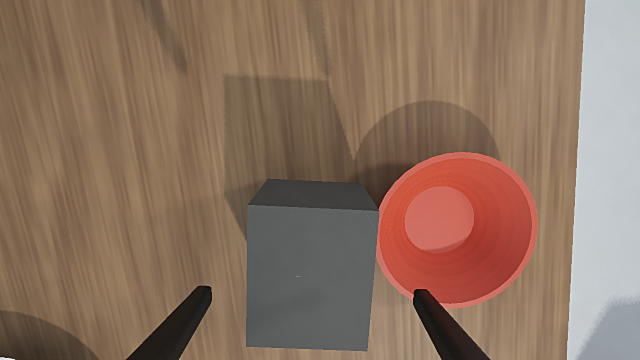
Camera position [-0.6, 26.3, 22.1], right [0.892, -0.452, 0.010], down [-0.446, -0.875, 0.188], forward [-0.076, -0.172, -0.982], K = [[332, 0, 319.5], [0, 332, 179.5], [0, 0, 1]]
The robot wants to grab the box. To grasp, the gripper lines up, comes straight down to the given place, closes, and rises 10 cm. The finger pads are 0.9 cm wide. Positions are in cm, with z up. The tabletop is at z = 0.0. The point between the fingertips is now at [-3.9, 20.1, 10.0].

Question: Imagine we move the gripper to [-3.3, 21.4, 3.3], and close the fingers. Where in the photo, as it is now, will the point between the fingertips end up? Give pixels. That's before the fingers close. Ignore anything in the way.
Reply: [312, 213]

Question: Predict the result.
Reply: It's held firmly, and lifts cleanly.

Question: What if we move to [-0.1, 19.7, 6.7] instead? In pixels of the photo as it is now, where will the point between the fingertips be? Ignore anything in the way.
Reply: [385, 235]

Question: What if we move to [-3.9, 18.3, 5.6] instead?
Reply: [329, 280]

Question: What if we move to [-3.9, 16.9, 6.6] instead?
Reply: [341, 311]

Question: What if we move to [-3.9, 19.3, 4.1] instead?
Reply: [320, 253]
